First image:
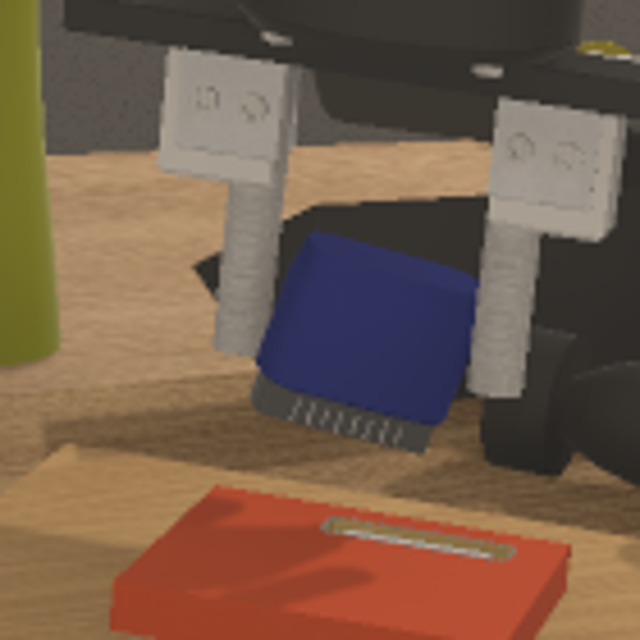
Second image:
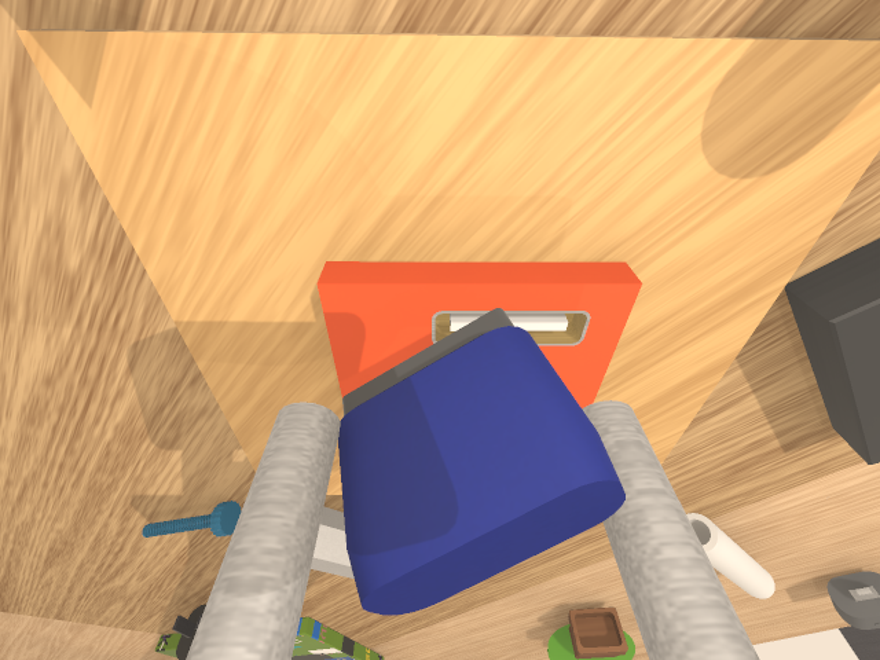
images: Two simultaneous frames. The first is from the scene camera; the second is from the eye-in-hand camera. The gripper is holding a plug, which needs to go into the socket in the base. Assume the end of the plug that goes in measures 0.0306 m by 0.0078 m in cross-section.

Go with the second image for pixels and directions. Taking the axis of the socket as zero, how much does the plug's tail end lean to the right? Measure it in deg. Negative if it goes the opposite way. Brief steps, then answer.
Leading end at (428, 365)
20 mm back along its center line: (466, 472)
If it were straight, that would be at (428, 477)
The difference has a component of 37.5 px to the right
At about 7.76 px/mm, that's 37.5 / 7.76 = 4.8 mm
Its tail end leans asin(4.8 / 20) = 14° that way, so its leading end points to the left
Answer: 14

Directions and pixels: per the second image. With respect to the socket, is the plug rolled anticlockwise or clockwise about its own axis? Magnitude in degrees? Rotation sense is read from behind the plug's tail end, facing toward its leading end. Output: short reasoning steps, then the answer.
Across its leading end, its midline runs from (352, 408) to (508, 319)
Matched to the socket, that would run from (335, 382) to (512, 349)
So it's rolled about 28° anticlockwise
Answer: 28° anticlockwise

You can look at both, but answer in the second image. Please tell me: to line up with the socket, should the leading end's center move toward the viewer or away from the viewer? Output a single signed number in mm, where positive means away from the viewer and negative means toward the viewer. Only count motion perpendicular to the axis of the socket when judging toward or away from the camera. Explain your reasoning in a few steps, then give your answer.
The second image: leading end at (428, 365), socket at (509, 329)
The first image: leading end at (336, 426), socket at (418, 538)
Let g be the gap along the axis, d the offset away from the second image's camera, and s the offset to the right in the second image
s ≈ -15.7 mm
In the second image it looks 2.7 mm out along the axis: 0.66 g + 0.74 d + 0.11 s = 2.7
In the first image it looks 17.0 mm out along the axis: 0.96 g - 0.29 d - 0.01 s = 17.0
Solving: g = 15.2 mm, d = -7.6 mm
Answer: 7.6

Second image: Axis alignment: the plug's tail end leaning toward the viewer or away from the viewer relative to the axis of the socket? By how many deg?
2° away

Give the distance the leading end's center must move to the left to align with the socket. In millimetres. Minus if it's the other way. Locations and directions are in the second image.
-15.7

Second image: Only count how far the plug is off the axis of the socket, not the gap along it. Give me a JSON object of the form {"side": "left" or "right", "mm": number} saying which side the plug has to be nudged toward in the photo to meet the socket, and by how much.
{"side": "right", "mm": 15.7}

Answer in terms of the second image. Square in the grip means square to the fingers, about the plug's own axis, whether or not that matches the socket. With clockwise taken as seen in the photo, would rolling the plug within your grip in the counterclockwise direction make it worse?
Yes

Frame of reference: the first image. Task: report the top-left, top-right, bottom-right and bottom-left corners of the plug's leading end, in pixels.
(246, 395), (414, 438), (426, 456), (255, 414)

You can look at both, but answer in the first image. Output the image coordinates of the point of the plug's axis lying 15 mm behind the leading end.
(367, 345)

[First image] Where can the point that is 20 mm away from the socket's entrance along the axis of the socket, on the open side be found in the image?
(431, 423)

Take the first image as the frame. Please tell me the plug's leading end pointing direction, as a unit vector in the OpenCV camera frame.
[-0.37, 0.89, 0.25]

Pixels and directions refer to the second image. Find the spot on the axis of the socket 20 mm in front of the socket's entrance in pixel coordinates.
(528, 405)

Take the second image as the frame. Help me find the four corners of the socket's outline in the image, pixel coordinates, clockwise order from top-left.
(435, 313), (588, 313), (578, 343), (434, 343)

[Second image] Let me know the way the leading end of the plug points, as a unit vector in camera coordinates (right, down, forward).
[-0.26, -0.61, 0.75]

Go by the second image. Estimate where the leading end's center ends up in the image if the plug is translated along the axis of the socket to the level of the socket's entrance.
(428, 309)

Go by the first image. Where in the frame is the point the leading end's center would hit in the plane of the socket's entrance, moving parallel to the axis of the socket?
(326, 514)
